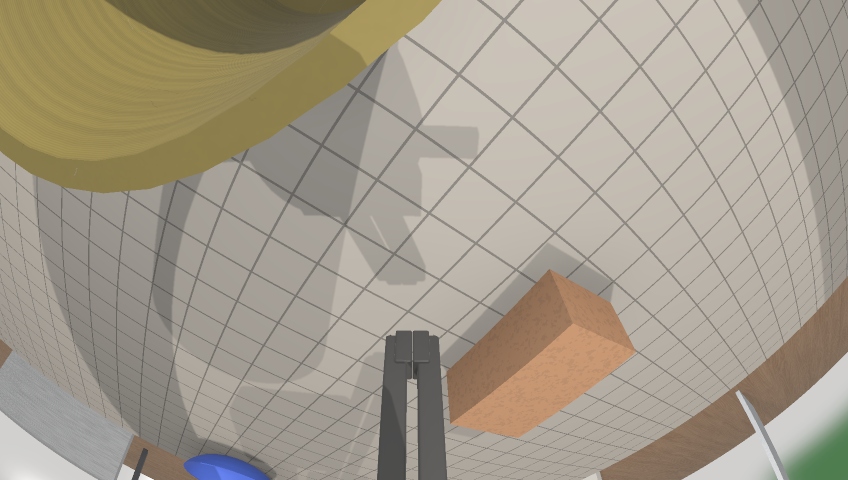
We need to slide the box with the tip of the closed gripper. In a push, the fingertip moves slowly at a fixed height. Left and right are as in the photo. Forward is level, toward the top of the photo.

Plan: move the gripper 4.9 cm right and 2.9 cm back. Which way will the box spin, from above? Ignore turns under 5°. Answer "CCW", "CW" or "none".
none

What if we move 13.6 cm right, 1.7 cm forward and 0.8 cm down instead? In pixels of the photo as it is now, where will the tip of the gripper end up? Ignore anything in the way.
[699, 280]
